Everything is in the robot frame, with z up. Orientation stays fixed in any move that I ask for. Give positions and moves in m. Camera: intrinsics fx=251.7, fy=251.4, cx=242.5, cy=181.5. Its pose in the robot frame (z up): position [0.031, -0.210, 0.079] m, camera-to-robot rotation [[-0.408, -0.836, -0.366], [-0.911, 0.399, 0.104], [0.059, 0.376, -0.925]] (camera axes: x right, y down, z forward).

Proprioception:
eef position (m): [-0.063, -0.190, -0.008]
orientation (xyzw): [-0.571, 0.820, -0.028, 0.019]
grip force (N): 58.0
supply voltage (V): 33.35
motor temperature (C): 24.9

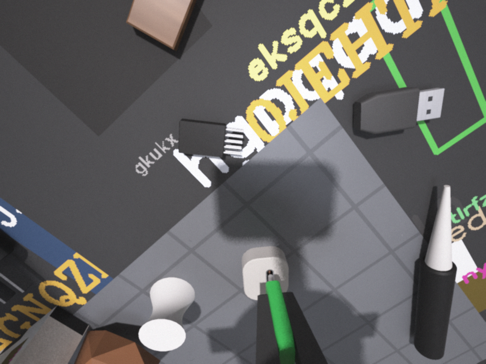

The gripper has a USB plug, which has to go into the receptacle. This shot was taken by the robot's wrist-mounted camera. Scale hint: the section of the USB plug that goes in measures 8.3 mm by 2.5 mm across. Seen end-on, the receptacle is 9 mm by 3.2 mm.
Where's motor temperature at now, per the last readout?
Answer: 24.9 C

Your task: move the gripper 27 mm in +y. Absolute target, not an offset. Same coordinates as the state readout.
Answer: [-0.063, -0.163, -0.008]
